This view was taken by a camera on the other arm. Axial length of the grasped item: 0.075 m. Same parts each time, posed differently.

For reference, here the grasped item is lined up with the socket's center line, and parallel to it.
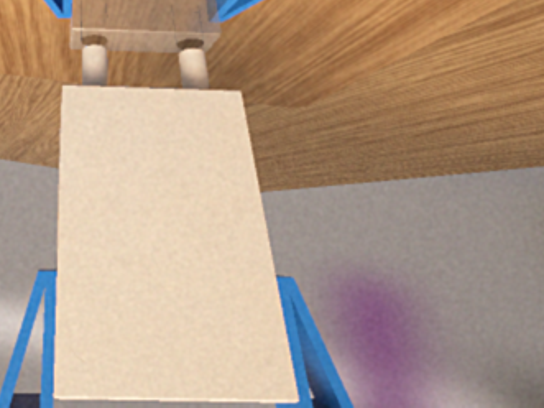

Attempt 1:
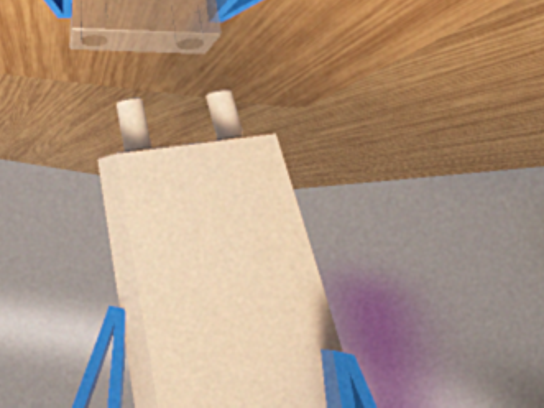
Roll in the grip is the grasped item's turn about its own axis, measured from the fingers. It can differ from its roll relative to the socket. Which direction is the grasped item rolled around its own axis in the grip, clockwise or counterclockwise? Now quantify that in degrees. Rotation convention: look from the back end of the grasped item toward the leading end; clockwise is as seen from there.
Clockwise, 26 deg
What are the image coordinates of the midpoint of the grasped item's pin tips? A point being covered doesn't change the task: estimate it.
(175, 95)

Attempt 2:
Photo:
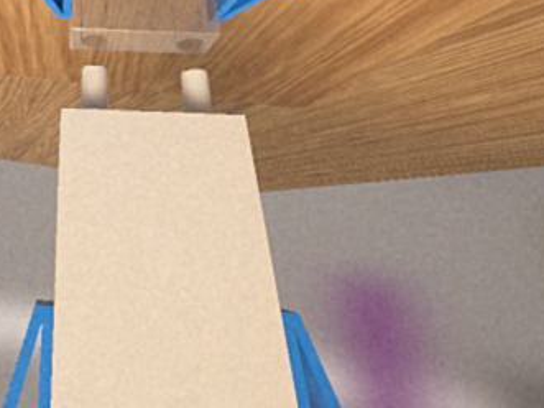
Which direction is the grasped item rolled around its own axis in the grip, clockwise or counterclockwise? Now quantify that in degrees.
0 deg
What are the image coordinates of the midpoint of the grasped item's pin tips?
(144, 70)
